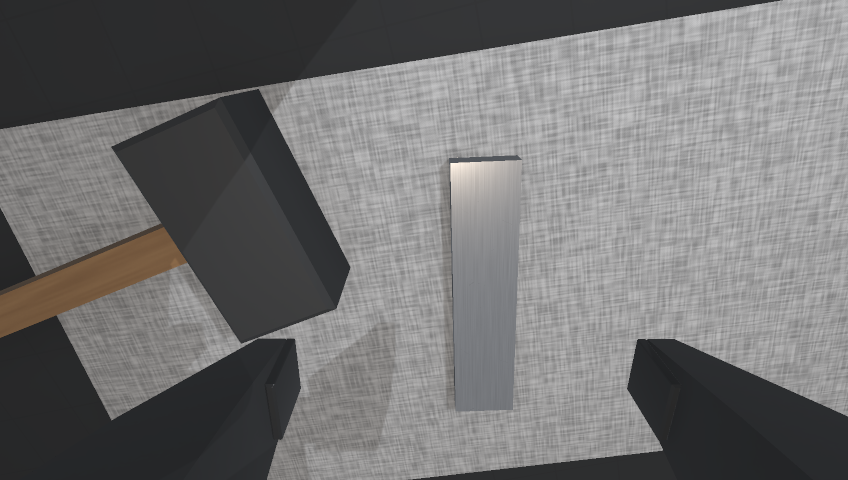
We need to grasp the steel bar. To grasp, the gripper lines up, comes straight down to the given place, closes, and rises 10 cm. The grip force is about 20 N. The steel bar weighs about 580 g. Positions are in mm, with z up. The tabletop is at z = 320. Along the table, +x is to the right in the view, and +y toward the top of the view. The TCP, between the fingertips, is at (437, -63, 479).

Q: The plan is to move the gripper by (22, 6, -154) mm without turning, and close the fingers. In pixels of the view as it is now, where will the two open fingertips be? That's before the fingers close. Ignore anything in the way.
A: (410, 177) and (554, 177)

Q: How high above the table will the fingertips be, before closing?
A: 5 mm

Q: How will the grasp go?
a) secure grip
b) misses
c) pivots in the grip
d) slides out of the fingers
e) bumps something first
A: c
